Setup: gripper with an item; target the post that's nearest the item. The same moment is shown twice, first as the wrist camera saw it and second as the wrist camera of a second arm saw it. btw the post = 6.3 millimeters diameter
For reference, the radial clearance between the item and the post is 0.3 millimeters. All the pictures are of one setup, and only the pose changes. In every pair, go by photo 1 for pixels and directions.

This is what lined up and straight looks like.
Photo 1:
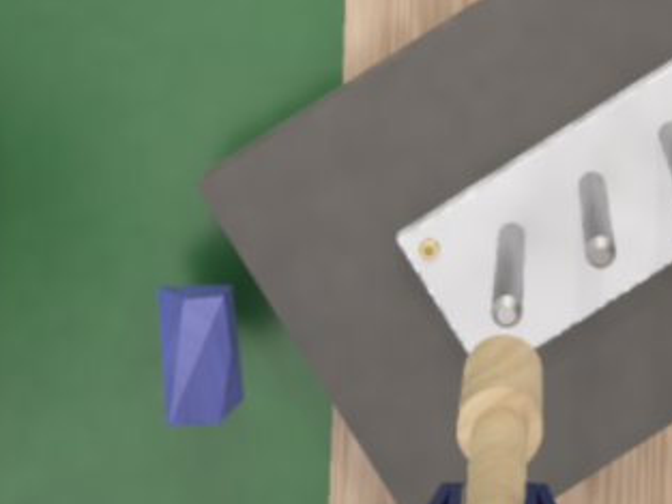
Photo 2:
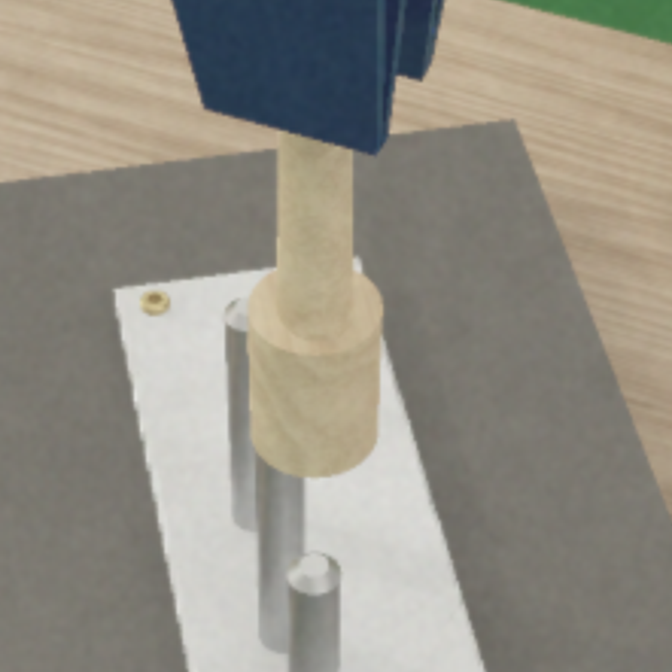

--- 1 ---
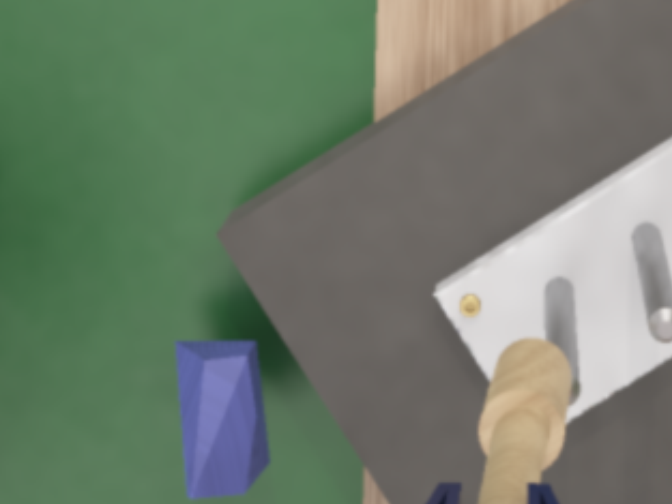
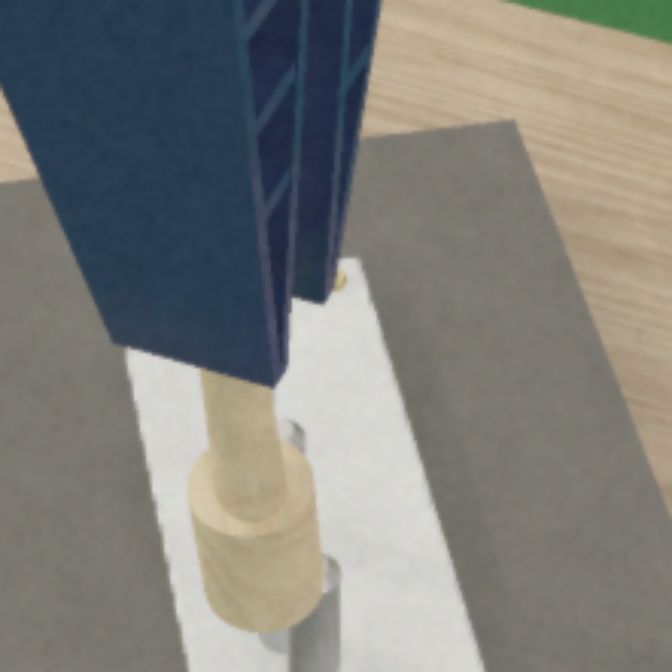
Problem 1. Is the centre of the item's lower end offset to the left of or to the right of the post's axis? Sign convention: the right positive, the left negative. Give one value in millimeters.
-5.3
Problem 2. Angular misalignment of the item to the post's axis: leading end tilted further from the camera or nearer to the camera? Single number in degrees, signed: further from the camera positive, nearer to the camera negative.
2
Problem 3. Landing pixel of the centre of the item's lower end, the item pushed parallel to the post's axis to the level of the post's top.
x=533, y=372

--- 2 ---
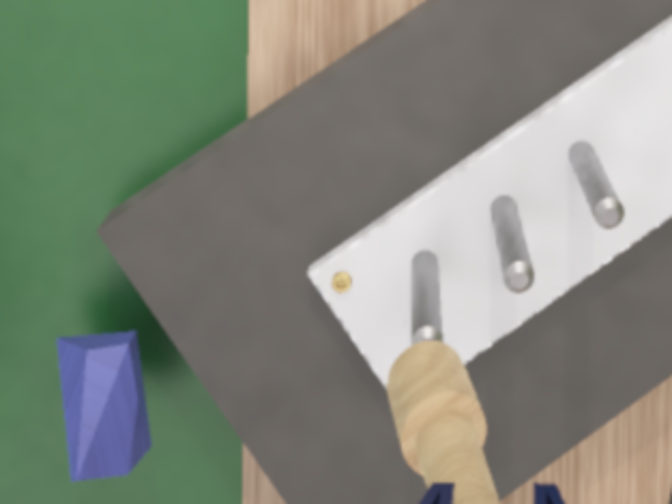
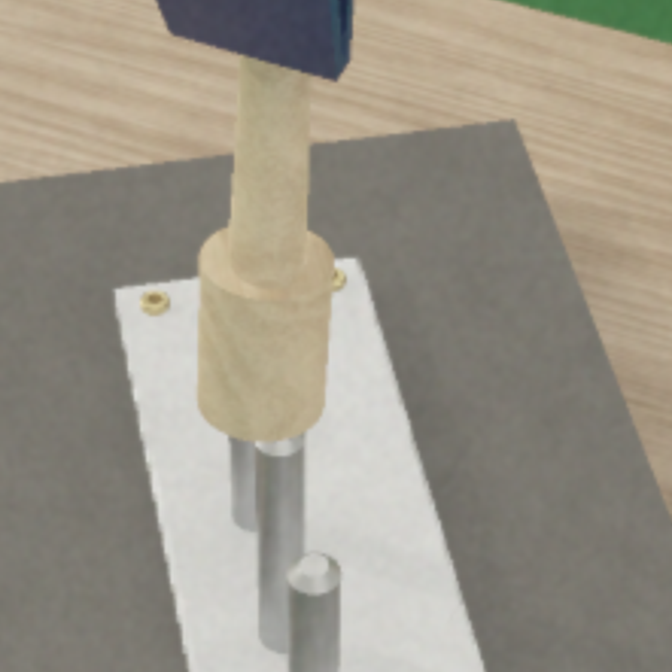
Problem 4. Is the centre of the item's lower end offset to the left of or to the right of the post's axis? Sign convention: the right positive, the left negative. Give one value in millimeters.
-0.5
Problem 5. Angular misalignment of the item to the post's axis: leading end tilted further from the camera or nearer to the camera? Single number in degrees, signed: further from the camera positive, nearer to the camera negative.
0
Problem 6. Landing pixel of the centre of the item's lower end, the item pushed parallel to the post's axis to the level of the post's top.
x=424, y=315
